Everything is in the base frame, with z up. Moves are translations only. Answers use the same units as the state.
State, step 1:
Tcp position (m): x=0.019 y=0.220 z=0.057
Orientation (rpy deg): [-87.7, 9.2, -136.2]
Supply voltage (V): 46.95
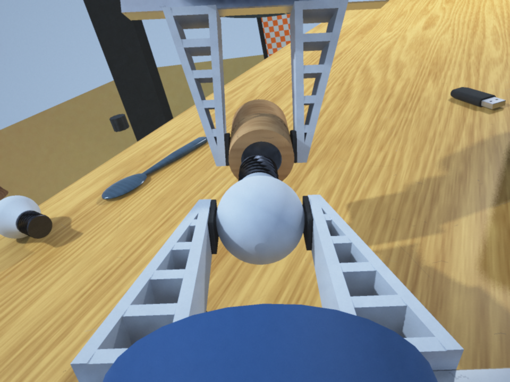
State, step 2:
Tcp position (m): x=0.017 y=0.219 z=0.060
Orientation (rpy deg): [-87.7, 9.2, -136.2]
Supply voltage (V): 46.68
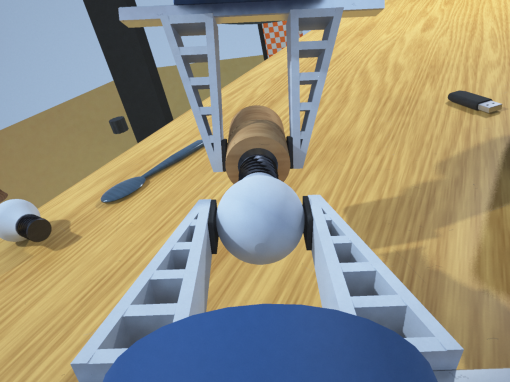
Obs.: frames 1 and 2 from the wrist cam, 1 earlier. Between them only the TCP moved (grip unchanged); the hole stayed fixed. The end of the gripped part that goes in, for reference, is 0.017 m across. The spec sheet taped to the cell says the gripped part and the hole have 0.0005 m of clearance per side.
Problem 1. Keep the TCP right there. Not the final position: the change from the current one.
x=0.000 y=0.000 z=0.000

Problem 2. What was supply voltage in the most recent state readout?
46.68 V

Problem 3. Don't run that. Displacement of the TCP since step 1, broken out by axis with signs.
x=-0.002 y=-0.001 z=0.003
